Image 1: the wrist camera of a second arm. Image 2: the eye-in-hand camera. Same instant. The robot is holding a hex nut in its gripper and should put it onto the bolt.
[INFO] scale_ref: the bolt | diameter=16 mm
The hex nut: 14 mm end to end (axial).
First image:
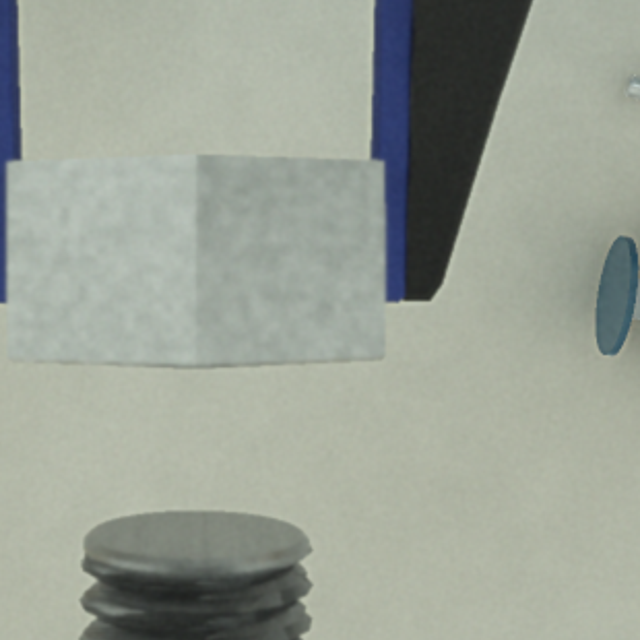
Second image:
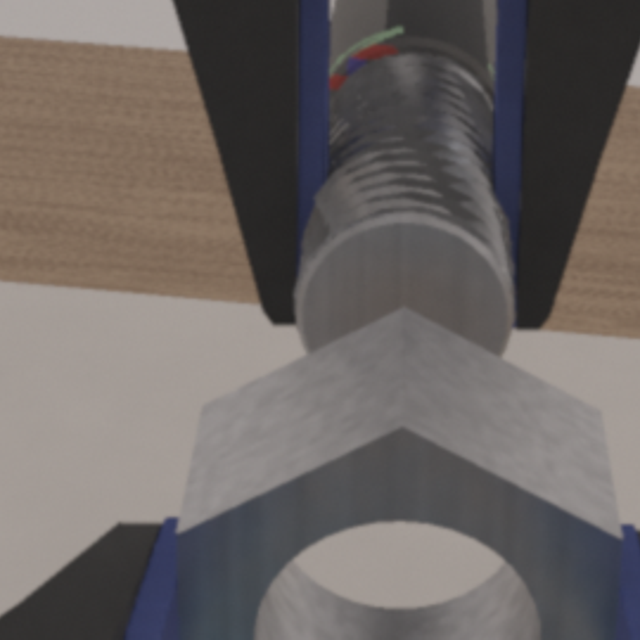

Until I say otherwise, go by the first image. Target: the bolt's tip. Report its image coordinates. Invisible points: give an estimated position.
x=196, y=533

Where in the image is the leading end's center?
x=196, y=354

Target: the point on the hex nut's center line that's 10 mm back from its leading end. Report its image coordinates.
x=196, y=216

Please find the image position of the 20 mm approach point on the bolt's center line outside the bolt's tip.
x=198, y=238

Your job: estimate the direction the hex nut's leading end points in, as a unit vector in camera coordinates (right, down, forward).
[0.00, 1.00, -0.02]

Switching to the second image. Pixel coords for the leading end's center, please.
x=400, y=502

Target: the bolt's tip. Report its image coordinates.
x=404, y=317

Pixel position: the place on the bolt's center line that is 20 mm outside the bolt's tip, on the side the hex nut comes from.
x=399, y=470

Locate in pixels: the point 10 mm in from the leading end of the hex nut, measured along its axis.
x=398, y=602

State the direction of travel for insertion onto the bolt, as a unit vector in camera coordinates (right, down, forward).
[-0.01, -0.30, 0.95]

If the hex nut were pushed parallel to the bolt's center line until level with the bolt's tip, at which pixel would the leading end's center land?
x=403, y=415

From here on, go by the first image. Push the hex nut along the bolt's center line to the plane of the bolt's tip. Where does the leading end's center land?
x=196, y=509

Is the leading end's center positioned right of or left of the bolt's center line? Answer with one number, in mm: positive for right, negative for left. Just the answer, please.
0.0

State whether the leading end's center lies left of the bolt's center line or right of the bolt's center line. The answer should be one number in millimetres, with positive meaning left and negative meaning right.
0.0

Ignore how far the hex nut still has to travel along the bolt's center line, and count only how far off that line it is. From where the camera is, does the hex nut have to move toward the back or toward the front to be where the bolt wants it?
front

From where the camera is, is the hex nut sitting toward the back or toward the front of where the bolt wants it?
back

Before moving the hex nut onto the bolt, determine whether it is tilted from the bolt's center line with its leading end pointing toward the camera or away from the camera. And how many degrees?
Toward, 3°

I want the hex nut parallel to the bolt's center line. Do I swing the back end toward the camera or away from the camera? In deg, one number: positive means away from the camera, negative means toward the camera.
-3

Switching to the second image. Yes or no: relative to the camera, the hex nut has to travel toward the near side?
Yes
